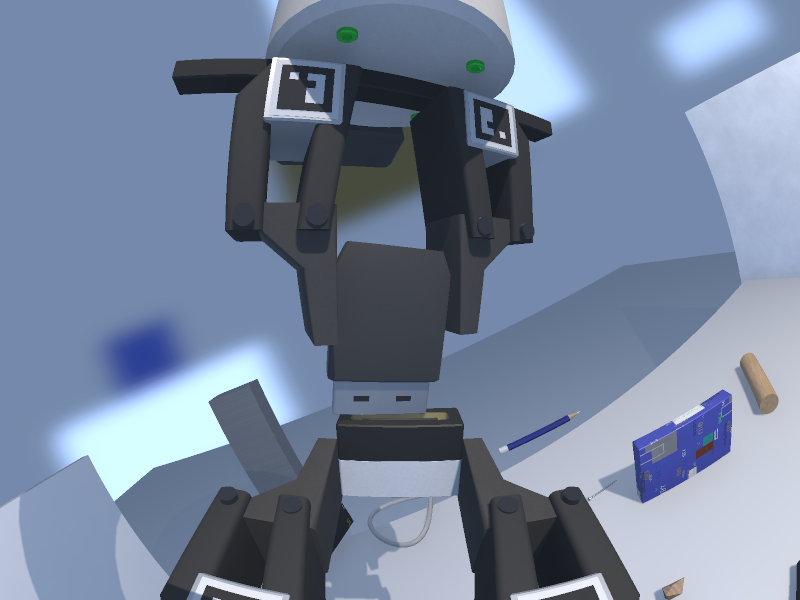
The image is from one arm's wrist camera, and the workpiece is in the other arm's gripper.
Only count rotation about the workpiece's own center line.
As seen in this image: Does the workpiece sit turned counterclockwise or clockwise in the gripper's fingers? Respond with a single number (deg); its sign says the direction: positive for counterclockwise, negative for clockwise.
-7
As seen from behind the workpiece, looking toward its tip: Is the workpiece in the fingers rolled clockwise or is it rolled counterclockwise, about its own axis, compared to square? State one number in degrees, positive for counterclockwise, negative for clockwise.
-7
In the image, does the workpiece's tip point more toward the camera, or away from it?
Away
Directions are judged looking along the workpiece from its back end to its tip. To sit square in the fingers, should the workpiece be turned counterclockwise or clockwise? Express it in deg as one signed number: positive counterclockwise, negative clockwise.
7
